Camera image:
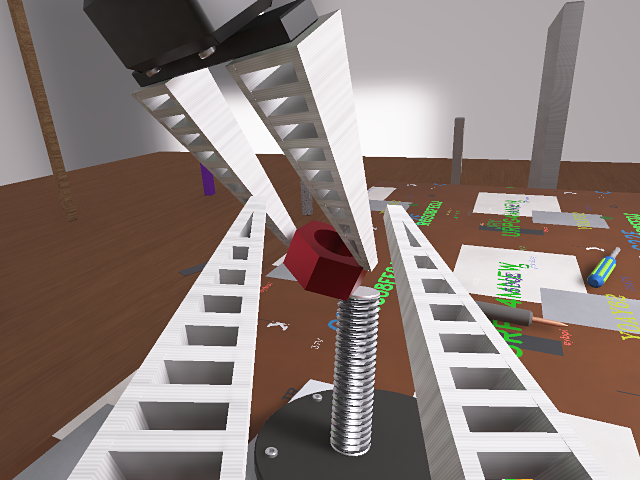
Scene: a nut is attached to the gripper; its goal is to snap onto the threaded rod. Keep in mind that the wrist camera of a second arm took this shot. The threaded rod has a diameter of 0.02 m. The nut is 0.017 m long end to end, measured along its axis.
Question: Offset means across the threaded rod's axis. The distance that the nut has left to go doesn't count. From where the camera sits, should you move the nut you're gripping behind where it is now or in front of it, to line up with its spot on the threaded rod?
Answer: Behind
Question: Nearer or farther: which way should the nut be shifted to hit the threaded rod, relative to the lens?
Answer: Farther
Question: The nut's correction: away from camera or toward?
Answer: Away from the camera.
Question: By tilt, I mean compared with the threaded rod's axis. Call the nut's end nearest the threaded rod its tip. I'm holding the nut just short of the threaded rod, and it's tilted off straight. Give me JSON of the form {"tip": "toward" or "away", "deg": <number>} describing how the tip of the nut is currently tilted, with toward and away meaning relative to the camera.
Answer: {"tip": "away", "deg": 18}
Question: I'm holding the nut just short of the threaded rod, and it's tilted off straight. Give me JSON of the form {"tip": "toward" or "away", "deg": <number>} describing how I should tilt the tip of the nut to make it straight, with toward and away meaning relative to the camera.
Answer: {"tip": "toward", "deg": 18}
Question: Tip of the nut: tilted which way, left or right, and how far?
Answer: 19° to the left
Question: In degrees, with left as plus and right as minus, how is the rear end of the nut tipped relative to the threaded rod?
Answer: -19°
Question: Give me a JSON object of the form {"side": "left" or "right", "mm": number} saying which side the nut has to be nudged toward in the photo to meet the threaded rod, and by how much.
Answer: {"side": "right", "mm": 17}
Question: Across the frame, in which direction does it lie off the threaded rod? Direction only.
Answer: left
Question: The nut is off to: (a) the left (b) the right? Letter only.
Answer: a
